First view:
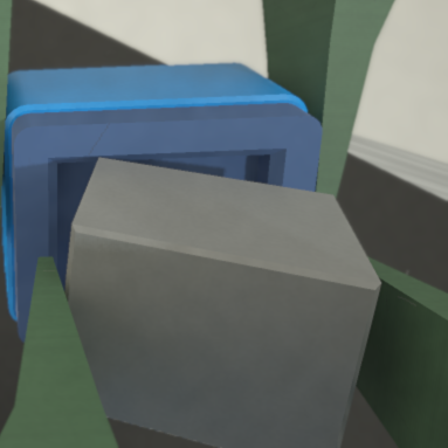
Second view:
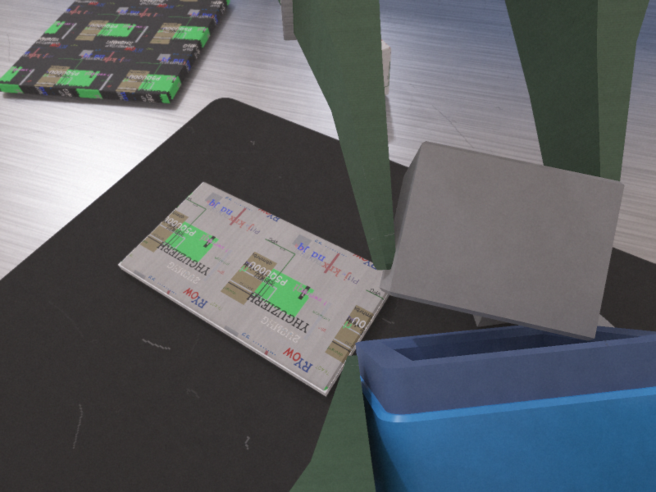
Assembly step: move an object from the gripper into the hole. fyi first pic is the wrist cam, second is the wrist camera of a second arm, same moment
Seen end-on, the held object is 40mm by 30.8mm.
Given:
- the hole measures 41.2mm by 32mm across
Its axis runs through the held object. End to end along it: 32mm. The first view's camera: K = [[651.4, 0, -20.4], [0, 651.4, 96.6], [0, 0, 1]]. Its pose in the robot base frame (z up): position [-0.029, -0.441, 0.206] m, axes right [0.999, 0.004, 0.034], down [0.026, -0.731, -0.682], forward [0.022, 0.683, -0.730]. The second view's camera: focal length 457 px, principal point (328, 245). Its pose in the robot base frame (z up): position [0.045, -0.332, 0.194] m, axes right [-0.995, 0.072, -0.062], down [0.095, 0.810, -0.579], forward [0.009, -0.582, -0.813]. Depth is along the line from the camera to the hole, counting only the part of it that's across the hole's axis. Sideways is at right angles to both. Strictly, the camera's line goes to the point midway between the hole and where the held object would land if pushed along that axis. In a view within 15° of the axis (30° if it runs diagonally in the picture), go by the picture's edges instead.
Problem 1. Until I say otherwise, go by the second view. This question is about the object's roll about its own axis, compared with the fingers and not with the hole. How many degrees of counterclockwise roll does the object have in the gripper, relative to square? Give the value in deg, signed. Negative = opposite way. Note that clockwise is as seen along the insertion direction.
-6
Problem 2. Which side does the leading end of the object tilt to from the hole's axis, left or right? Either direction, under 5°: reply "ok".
Left
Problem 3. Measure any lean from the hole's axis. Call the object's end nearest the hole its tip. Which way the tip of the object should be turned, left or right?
It should be turned to the right.
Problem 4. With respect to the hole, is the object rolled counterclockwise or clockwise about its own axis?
Clockwise
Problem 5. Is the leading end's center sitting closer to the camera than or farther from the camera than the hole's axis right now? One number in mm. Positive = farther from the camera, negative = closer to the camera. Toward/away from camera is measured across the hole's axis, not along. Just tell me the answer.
-2.5
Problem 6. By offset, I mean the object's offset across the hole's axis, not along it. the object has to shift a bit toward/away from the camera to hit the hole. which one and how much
away, 2.5 mm
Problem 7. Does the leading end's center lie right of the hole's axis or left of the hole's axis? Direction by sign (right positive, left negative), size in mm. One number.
-4.0
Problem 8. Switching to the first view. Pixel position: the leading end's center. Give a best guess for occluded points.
(197, 250)
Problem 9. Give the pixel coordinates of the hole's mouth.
(162, 237)
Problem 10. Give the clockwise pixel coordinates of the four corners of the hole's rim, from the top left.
(58, 167), (275, 158), (259, 302), (58, 311)
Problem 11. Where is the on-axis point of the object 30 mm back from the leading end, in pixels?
(200, 344)
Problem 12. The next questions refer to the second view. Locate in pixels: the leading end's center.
(469, 312)
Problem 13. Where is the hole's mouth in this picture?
(491, 339)
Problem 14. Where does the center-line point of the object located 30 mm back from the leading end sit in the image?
(495, 184)
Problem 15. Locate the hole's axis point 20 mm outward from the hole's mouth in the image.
(479, 253)
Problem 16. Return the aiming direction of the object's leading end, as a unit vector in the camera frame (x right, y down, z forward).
[-0.22, 0.97, -0.05]
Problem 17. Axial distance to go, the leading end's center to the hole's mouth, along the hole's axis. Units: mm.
6.8 mm
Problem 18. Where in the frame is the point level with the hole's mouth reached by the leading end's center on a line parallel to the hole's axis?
(472, 342)
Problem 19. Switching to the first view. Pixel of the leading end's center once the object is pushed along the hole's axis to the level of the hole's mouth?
(186, 232)
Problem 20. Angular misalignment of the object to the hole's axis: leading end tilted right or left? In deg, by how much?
Right, 14°
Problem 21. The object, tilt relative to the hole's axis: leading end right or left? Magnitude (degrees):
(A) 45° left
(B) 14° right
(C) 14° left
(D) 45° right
B
